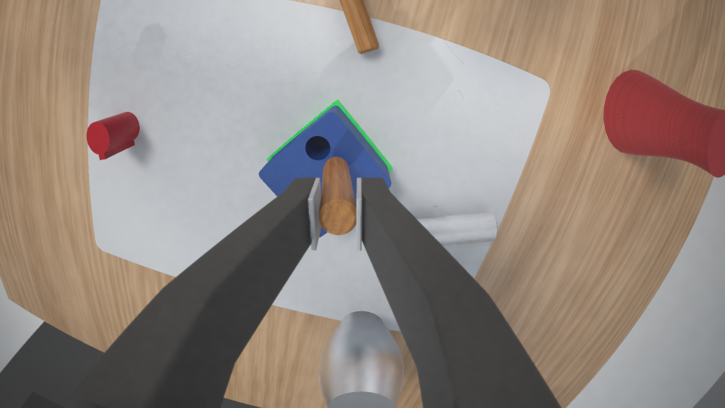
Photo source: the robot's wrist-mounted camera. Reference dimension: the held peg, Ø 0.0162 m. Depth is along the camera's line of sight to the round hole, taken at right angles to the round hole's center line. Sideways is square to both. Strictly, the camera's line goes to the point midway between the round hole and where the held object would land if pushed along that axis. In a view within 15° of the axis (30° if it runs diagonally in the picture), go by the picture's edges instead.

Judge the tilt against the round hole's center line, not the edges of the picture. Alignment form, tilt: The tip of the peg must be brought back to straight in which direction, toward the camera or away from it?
The tip must be brought back 5.4° toward the camera.

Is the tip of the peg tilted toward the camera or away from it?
away

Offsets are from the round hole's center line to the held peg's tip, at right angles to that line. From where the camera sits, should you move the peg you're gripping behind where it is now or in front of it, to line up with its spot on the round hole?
In front

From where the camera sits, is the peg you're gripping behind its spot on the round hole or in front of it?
Behind

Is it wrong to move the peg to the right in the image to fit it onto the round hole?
Yes

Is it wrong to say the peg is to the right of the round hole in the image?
No

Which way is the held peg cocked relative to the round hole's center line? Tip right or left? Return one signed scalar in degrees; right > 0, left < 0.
-3.0

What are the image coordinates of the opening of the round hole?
[317, 148]

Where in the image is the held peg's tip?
[336, 168]

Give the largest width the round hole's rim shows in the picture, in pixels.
25

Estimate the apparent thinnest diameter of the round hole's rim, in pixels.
24

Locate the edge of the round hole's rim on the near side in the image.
[321, 136]

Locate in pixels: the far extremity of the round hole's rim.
[313, 159]

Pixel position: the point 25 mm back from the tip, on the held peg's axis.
[336, 178]

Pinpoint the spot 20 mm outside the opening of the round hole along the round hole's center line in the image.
[313, 156]

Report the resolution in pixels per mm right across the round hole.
1.5
